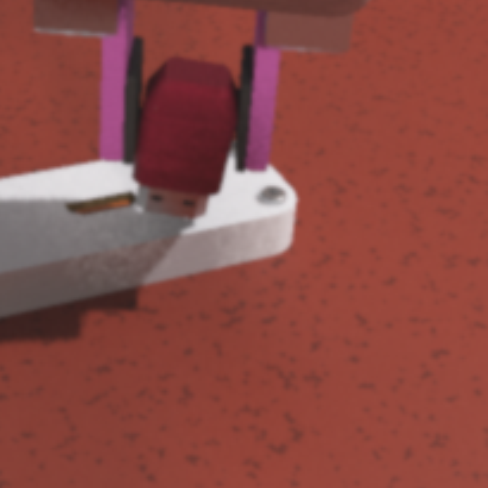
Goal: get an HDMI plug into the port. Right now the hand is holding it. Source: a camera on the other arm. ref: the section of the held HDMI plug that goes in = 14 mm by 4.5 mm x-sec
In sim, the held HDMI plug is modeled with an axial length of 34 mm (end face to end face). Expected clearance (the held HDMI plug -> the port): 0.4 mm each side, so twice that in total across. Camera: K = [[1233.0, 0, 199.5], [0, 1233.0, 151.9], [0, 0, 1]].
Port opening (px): (103, 203)
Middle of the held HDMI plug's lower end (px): (170, 208)
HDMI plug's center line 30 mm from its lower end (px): (194, 89)
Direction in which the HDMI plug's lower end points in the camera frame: [-0.16, 0.74, 0.65]
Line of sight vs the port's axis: 57.1°
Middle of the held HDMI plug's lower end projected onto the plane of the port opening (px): (169, 222)
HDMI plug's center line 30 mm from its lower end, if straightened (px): (178, 71)
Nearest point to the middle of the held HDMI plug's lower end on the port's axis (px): (103, 189)
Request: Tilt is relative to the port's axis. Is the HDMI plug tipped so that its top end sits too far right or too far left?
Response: right
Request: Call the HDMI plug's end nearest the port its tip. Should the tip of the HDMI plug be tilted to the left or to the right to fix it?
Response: The tip should be tilted to the right.
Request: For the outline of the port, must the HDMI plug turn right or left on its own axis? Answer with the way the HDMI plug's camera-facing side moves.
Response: Right
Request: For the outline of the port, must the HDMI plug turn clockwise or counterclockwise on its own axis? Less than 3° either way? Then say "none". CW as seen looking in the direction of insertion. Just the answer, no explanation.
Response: Counterclockwise
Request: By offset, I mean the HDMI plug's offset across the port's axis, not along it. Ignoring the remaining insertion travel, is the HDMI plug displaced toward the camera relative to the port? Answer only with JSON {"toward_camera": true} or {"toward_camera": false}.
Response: {"toward_camera": true}
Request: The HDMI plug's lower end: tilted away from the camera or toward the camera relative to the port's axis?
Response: Away
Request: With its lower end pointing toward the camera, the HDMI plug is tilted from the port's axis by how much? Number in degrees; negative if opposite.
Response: -11.0
